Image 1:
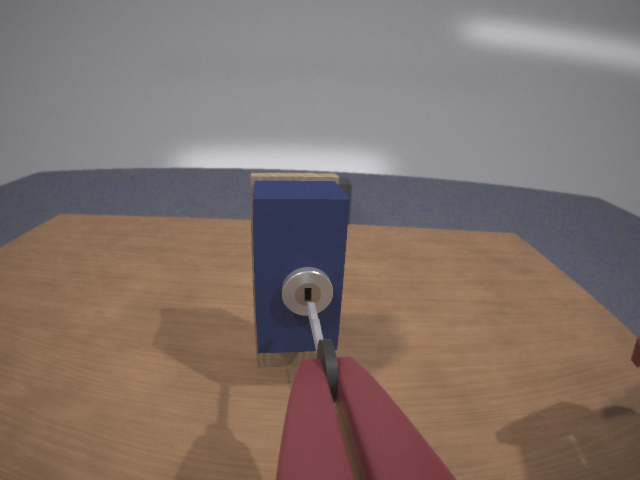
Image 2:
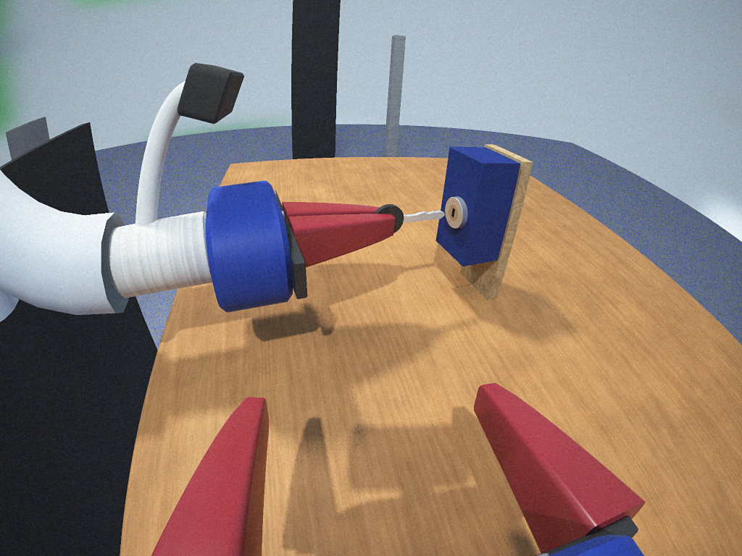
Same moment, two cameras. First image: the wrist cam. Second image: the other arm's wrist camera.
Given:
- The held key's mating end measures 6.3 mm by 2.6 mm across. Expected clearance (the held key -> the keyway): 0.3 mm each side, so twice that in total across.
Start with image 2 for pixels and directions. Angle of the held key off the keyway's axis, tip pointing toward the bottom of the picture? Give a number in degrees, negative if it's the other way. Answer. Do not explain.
0
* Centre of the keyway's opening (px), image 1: [308, 294]
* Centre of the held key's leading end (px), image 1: [310, 304]
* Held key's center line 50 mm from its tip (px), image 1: [329, 381]
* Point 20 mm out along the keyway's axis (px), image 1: [313, 318]
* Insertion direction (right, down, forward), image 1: [-0.15, -0.36, 0.92]
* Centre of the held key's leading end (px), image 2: [443, 213]
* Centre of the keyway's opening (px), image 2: [453, 212]
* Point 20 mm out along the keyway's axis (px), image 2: [430, 215]
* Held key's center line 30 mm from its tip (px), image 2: [407, 217]
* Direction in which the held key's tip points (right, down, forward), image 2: [0.93, -0.16, 0.32]
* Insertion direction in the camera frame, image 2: [0.93, -0.16, 0.33]
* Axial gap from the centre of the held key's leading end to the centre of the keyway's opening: 8.7 mm
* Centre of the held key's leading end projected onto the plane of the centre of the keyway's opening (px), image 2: [453, 212]
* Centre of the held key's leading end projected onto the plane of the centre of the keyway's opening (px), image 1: [308, 294]
